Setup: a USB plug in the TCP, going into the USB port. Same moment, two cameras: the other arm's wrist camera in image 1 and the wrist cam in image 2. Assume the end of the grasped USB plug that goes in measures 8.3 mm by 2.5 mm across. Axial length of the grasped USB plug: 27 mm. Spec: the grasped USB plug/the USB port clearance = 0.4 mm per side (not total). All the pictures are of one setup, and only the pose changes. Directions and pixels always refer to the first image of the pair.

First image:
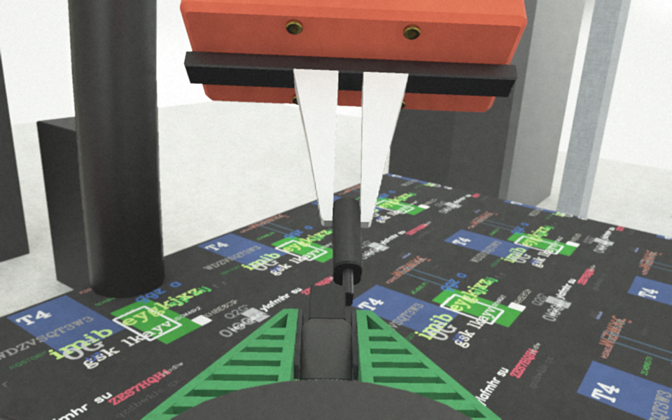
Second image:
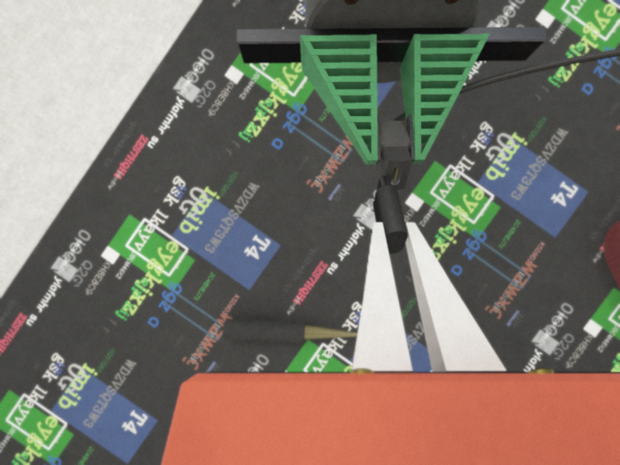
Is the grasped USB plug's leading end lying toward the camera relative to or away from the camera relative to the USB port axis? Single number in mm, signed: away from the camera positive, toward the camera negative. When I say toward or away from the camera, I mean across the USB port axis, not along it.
3.1
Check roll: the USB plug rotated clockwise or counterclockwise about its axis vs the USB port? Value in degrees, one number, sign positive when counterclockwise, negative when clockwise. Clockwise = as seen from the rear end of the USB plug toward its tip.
0
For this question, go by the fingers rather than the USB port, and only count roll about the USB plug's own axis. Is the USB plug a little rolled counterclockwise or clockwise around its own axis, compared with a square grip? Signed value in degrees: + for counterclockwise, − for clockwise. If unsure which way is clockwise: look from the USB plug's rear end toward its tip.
0
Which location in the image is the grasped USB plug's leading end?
[348, 300]
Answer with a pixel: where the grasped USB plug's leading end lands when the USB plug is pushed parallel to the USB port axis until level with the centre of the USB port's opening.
[348, 301]
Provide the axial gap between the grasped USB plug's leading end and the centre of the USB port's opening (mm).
0.4 mm

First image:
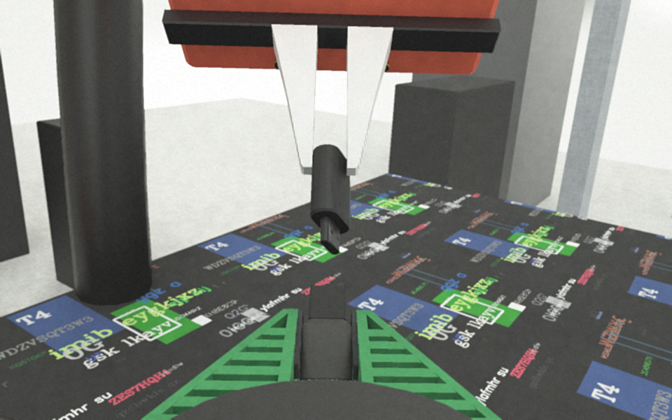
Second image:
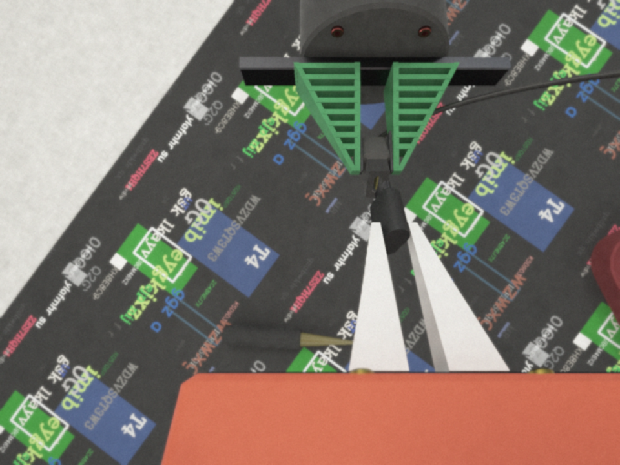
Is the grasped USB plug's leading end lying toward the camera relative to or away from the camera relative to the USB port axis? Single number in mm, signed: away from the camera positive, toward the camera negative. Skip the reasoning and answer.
-6.9
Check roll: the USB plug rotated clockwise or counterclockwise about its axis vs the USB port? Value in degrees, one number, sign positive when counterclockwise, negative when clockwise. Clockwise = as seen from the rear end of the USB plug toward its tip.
-24
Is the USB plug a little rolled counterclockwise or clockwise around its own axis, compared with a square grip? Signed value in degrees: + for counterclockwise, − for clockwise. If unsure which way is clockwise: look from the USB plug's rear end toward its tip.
-24
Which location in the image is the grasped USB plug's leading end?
[329, 248]
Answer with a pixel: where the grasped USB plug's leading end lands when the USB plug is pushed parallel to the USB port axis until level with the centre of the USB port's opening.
[329, 285]
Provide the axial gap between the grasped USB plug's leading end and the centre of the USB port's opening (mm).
10.0 mm

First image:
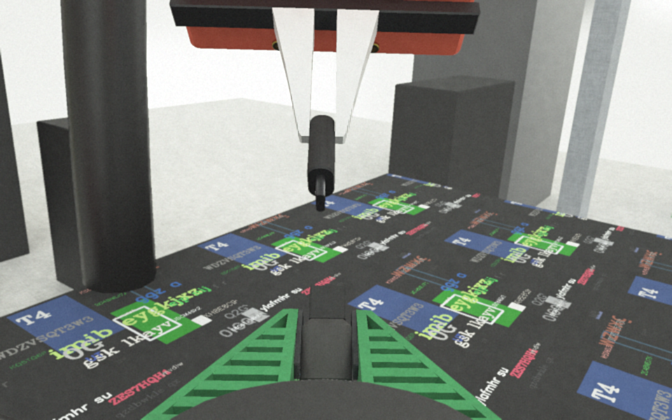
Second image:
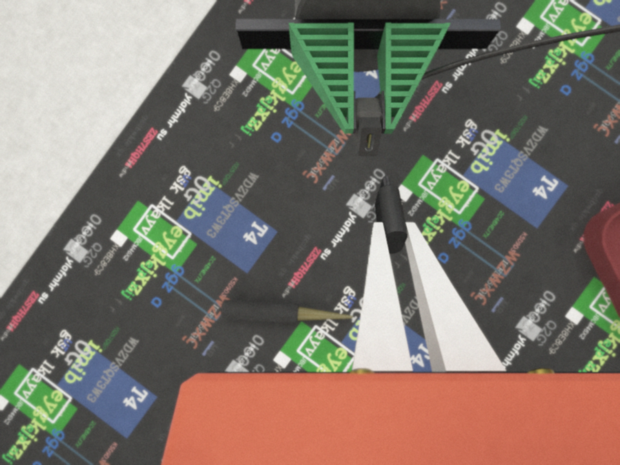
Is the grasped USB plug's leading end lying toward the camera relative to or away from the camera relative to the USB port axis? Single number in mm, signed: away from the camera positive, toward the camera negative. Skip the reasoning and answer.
-0.3
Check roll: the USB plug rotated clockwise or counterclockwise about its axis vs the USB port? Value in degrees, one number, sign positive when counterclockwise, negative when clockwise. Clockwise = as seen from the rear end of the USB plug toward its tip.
-1
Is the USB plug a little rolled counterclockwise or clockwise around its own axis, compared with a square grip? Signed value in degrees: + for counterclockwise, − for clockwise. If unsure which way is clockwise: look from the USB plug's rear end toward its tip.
-1
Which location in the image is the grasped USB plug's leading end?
[320, 203]
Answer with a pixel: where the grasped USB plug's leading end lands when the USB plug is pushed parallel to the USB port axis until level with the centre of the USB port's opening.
[317, 296]
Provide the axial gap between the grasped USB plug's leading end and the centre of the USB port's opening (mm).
26.7 mm
